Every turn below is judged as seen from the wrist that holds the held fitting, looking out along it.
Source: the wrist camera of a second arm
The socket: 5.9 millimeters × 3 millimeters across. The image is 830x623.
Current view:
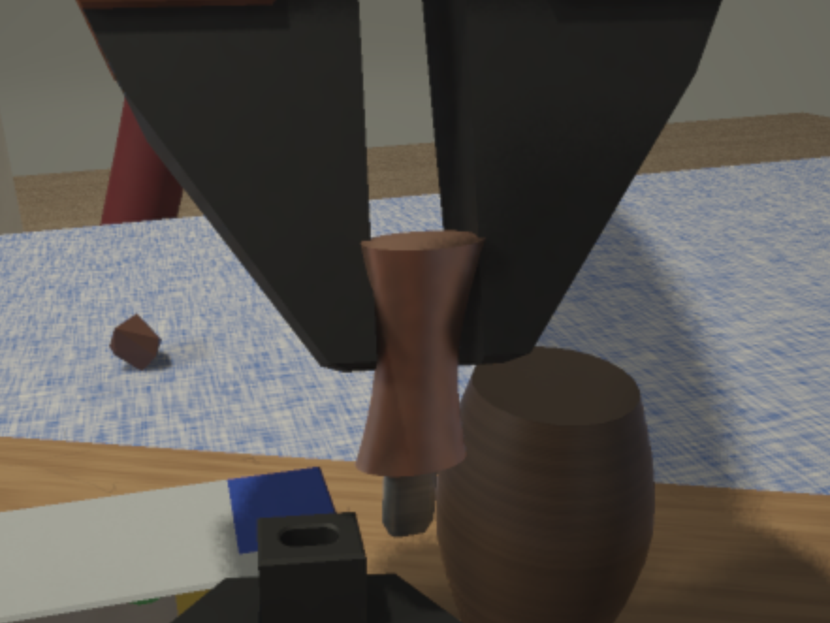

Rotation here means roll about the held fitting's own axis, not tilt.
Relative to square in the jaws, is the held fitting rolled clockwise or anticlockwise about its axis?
Anticlockwise
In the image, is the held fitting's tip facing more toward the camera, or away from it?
Away
